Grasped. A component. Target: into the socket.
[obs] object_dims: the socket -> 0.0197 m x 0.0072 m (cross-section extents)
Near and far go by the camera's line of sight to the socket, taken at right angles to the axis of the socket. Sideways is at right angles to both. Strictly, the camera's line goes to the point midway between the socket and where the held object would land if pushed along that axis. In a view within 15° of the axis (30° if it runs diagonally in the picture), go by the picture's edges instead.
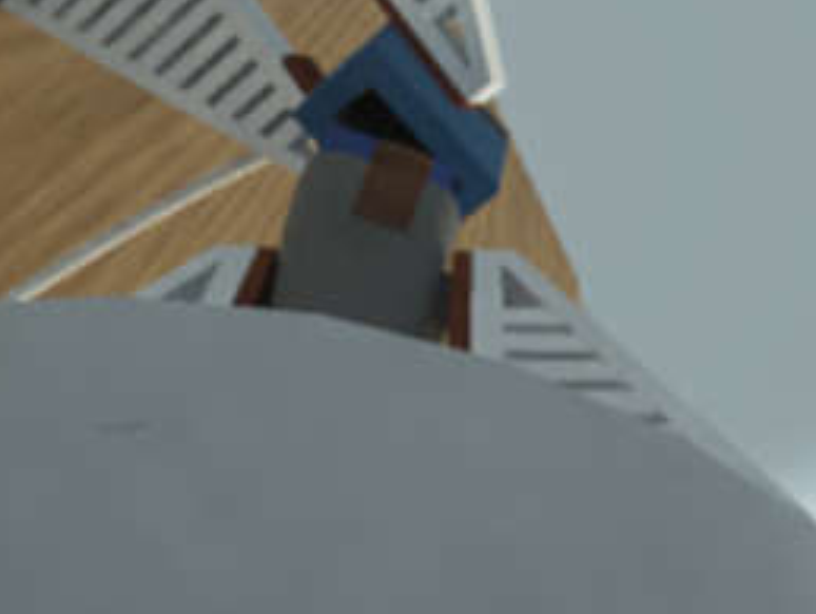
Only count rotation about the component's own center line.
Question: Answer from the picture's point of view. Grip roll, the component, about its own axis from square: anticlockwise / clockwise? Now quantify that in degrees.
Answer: clockwise, 20 degrees
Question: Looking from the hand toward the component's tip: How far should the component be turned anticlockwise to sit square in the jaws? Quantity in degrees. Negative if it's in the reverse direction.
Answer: 20
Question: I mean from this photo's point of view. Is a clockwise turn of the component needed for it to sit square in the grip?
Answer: no
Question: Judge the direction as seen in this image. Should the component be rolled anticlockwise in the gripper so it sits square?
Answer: yes
